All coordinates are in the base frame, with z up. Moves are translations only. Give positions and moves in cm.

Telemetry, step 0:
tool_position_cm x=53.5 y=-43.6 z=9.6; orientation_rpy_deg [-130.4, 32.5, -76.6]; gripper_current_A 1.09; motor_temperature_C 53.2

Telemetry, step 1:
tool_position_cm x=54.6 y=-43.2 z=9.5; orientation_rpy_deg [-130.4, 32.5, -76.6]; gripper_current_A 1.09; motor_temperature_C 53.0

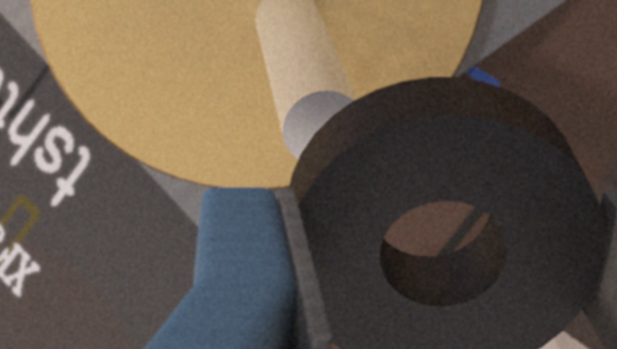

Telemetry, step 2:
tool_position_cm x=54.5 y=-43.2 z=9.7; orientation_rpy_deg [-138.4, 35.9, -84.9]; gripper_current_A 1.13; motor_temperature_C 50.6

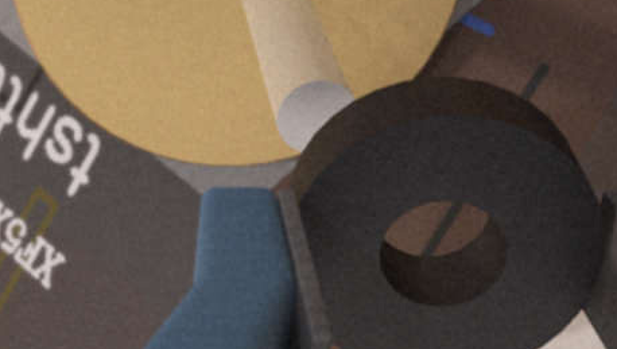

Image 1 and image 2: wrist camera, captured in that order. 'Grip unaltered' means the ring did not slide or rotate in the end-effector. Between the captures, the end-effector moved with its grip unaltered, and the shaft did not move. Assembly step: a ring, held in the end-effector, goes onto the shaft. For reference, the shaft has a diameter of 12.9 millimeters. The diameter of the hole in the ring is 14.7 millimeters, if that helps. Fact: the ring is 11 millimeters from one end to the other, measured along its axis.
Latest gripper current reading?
1.13 A
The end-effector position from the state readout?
x=54.5 y=-43.2 z=9.7
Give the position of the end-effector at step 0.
x=53.5 y=-43.6 z=9.6
